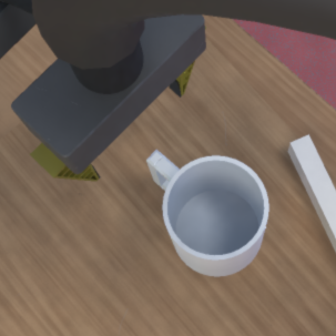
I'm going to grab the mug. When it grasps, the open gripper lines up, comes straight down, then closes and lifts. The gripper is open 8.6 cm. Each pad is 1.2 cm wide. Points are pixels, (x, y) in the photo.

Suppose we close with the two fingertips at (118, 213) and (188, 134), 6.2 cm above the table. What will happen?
It's held firmly, and lifts cleanly.
